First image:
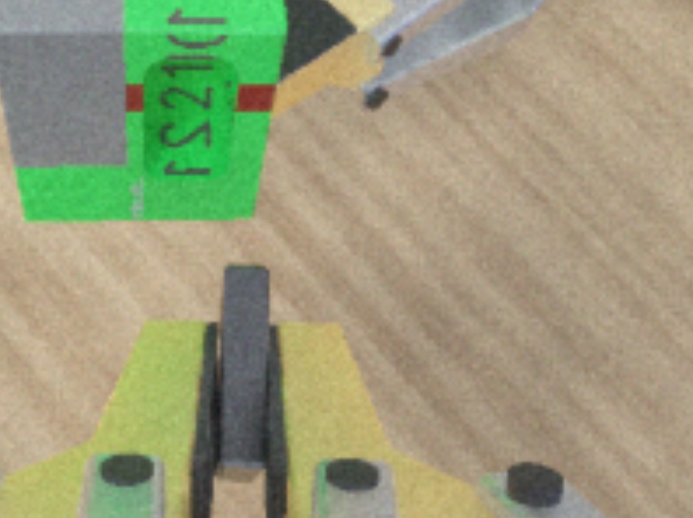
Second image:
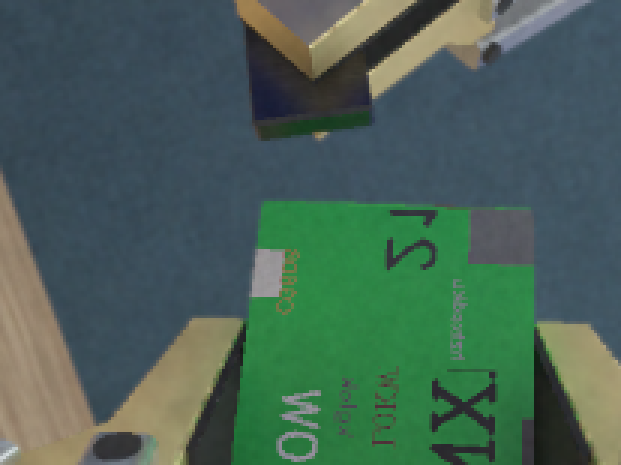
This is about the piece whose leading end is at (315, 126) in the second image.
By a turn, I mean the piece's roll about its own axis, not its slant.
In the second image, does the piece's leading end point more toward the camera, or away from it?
Toward
